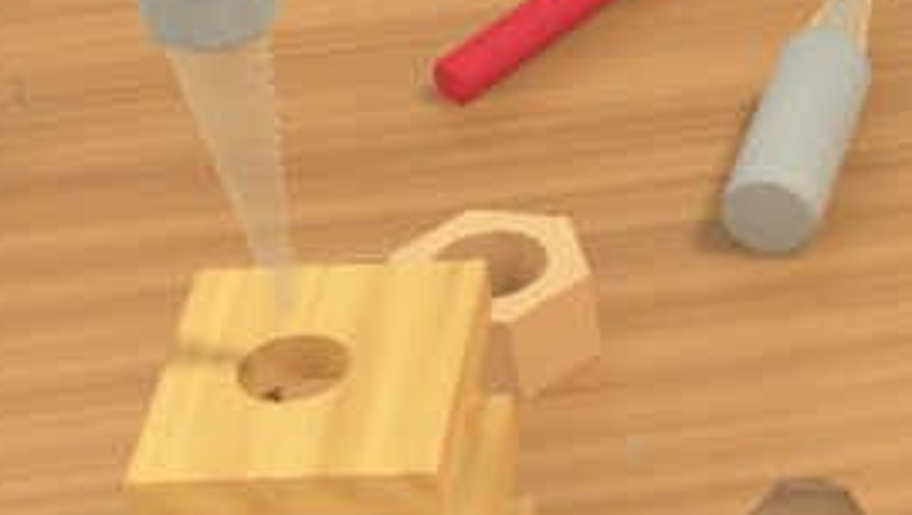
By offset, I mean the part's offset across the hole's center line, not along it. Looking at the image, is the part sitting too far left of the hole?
No
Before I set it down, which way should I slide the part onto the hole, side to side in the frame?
Left
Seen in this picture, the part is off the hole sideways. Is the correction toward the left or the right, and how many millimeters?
Toward the left, 1.0 mm
